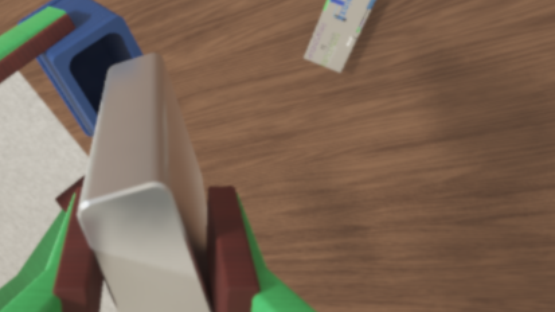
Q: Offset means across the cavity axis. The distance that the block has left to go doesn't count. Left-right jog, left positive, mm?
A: 2 mm
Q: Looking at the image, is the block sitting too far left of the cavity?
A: No
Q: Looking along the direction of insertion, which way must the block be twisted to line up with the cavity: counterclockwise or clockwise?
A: counterclockwise
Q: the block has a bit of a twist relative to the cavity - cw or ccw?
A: cw
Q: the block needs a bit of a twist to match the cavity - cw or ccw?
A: ccw
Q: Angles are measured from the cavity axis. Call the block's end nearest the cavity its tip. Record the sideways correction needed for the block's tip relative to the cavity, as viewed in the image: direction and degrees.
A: Left, 21.7°
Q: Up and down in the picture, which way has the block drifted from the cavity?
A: Down
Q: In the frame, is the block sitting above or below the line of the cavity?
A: Below
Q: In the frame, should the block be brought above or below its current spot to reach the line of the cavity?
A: Above
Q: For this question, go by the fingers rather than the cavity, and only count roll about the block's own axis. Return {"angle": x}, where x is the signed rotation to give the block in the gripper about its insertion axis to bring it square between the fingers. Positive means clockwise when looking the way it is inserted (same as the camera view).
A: {"angle": 17.4}
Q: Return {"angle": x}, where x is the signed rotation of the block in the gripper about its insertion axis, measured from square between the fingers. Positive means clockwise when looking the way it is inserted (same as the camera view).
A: {"angle": -17.4}
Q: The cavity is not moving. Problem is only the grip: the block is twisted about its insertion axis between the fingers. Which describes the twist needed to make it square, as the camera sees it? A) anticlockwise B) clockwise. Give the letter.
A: B
